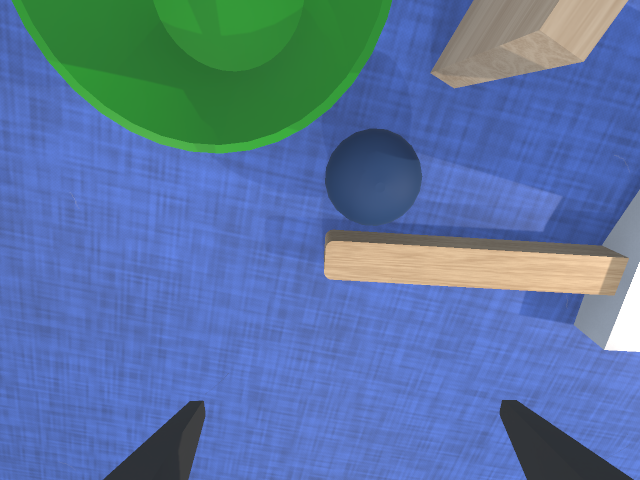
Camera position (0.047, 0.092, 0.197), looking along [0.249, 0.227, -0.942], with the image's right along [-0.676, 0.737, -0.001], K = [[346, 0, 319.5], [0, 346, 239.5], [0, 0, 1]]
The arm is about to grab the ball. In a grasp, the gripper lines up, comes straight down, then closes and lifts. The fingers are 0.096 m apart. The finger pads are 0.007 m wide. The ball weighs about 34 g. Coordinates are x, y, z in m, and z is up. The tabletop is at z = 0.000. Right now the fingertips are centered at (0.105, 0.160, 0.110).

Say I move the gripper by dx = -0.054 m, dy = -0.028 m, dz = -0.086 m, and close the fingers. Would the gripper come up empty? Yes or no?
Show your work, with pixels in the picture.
Open fingertips: (276, 179) and (467, 178)
Their height above the table: 0.023 m
Way in: clear.
The fingers overlap it by 0.024 m from their tips.
Width at the pads: 0.047 m
Once gripped, the pads press on it head-on.
Weight: about 34 g
Center of mass: (372, 178), 0.001 m horizontally from the middle of where it's gripped
The pads can hold that.
Answer: No

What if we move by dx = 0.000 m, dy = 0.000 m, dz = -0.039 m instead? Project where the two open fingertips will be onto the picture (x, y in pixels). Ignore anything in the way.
(234, 335) and (456, 334)

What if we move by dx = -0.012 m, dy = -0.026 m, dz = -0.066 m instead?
(219, 255) and (419, 254)

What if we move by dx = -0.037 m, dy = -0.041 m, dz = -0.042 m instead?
(209, 209) and (458, 208)

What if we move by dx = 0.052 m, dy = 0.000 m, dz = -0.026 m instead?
(152, 428) and (373, 427)

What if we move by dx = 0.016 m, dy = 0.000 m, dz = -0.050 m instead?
(217, 342) and (420, 342)
